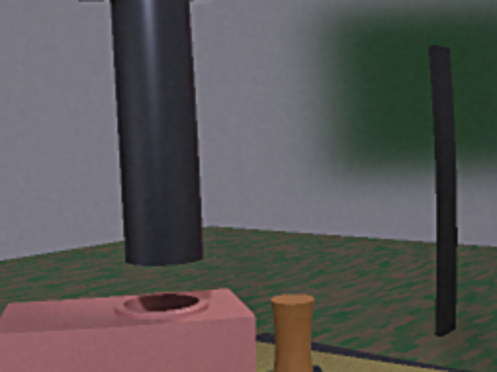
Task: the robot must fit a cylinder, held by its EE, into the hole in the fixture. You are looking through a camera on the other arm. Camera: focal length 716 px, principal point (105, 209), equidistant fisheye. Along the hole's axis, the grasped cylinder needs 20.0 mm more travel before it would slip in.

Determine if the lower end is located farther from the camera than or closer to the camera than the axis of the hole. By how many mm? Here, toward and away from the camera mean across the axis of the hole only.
Hard to tell from this view: probably between 32.0 mm closer and 18.0 mm closer. I'd look again from closer, or from another side.
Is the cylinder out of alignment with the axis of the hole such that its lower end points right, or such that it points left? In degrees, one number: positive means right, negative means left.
0
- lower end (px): (164, 258)
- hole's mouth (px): (161, 302)
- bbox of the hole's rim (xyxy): [123, 294, 199, 311]
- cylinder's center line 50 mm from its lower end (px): (156, 111)
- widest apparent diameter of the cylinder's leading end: 78 px
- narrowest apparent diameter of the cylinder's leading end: 13 px
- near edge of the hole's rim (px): (161, 311)
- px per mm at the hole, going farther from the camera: 0.6
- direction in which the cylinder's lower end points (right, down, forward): [0.06, 0.99, 0.09]
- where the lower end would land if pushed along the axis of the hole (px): (167, 316)
